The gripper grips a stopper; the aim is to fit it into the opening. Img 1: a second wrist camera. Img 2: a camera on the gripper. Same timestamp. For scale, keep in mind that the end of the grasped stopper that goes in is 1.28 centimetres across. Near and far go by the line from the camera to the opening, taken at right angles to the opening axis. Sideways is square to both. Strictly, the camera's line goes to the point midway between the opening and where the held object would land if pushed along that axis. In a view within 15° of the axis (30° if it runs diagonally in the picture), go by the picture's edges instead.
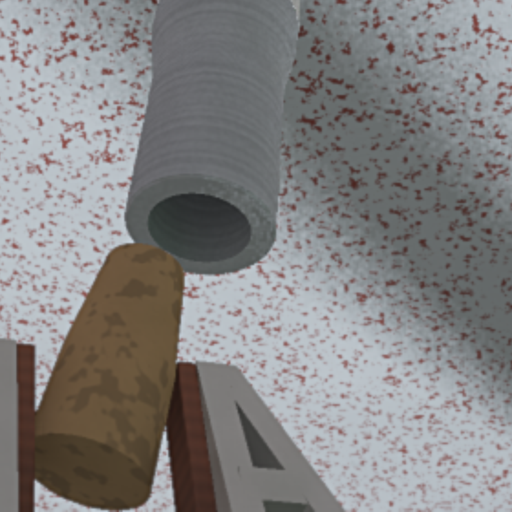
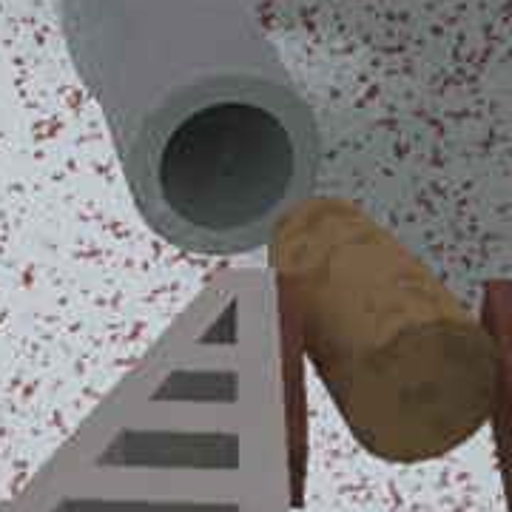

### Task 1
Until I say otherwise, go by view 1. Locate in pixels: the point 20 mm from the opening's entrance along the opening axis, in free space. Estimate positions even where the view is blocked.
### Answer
x=181, y=361
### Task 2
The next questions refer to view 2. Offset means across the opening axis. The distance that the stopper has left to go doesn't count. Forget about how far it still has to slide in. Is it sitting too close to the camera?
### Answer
No
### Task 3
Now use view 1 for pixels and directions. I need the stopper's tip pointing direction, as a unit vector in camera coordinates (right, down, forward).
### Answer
[0.28, -0.62, 0.73]
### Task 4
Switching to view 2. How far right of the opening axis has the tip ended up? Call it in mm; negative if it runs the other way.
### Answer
4.4
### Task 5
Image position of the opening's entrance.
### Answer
x=227, y=167
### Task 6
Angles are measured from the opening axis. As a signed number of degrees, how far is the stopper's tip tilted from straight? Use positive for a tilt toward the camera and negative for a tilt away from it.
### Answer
+3°
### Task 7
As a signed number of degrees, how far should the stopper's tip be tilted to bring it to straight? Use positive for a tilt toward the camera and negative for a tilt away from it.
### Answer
-3°
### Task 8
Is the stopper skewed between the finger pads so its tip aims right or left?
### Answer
left
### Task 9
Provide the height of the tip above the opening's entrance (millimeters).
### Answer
11.3
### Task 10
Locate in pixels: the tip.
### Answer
x=317, y=243
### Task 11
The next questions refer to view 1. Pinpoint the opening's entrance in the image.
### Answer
x=198, y=228
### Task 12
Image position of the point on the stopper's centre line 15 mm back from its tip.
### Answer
x=113, y=376
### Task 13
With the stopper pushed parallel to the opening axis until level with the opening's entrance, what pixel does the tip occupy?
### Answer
x=157, y=200
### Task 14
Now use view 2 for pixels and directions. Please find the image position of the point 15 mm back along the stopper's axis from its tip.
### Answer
x=374, y=322
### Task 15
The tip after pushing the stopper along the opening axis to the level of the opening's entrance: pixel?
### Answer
x=289, y=191
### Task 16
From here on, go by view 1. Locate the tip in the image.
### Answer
x=144, y=271
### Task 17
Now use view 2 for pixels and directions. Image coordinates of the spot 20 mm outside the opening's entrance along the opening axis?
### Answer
x=271, y=263
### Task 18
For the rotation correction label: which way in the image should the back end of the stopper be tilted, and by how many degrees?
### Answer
Left, 4°
